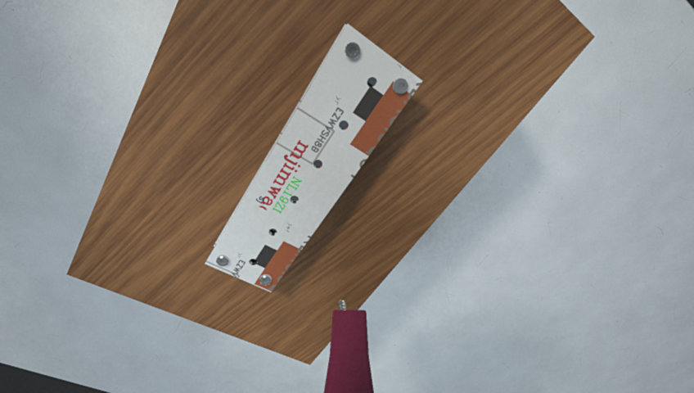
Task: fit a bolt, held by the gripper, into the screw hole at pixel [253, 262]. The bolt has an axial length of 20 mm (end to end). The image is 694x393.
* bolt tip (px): (341, 302)
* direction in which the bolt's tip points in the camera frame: [-0.17, -0.51, 0.85]
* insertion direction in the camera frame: [-0.08, -0.45, 0.89]
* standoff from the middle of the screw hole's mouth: 0.008 m
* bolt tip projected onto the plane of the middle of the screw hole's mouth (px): (340, 289)

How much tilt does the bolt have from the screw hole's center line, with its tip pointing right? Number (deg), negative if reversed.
-6

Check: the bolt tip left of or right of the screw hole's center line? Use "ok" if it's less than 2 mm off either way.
right

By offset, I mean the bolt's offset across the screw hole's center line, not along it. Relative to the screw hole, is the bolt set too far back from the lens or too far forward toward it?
Too far back from the lens, 12 mm.

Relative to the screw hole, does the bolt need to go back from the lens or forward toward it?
Forward toward the lens, 12 mm.

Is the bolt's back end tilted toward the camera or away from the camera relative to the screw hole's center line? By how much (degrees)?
Can't tell exactly from this view: probably between 11° toward and 18° away. I'd look again from closer, or from another side.
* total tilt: 7°
